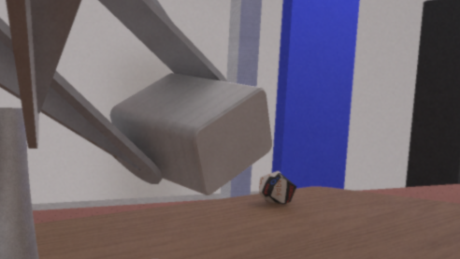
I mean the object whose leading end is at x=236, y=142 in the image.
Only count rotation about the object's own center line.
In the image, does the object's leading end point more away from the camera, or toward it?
toward

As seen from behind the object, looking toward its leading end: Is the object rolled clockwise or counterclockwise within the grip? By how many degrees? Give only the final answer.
21 degrees counterclockwise
